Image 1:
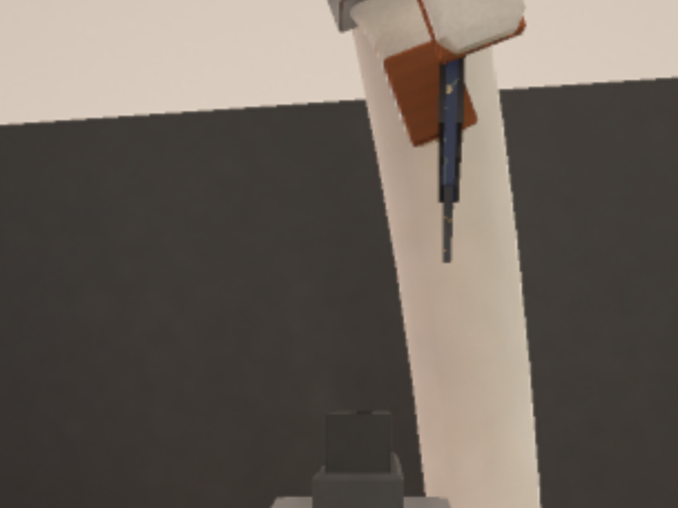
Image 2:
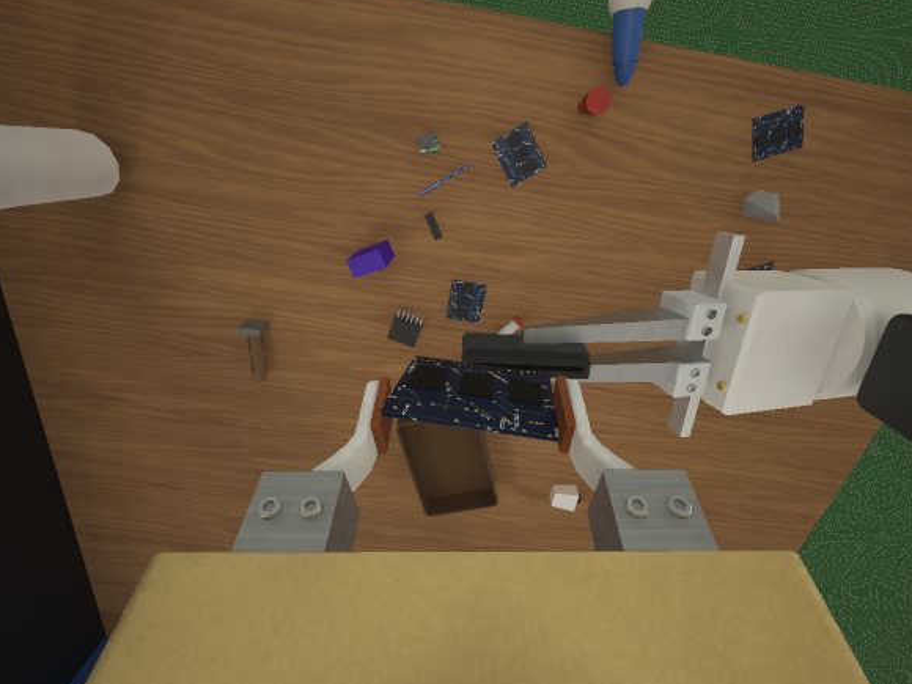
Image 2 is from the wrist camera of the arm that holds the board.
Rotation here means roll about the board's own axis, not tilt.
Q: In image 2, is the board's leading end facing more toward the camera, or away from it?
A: Away
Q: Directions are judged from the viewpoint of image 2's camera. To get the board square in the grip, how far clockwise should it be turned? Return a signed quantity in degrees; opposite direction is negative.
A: -6
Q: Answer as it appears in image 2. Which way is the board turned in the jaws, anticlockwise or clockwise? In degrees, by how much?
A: Clockwise, 6 deg
